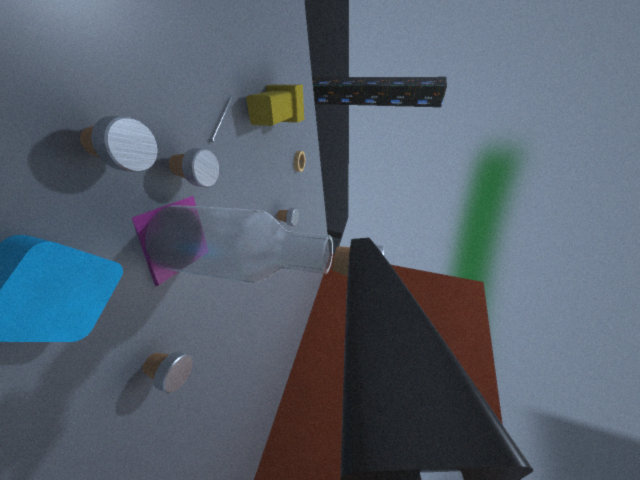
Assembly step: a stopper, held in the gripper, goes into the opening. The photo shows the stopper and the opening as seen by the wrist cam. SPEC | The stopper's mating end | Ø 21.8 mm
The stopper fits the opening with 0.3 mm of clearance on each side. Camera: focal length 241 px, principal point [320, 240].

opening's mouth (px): [328, 254]
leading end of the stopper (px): [335, 258]
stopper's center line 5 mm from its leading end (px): [342, 259]
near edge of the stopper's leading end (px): [333, 258]
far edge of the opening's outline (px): [331, 255]
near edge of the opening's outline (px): [324, 254]
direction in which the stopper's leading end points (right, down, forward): [-0.96, -0.21, 0.20]
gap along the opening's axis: 6.5 mm
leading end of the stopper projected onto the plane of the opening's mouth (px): [326, 257]
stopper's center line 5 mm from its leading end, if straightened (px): [342, 258]
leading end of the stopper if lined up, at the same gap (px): [336, 255]
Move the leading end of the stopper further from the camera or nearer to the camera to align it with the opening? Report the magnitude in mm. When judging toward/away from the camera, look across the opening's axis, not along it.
Can't tell exactly from this view: probably between 2.0 mm nearer and 11.0 mm further. A closer look or another angle would help.
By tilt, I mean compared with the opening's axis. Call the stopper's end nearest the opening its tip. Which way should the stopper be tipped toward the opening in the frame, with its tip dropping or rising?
dropping
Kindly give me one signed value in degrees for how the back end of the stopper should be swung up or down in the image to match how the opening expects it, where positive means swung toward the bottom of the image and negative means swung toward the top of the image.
-7°
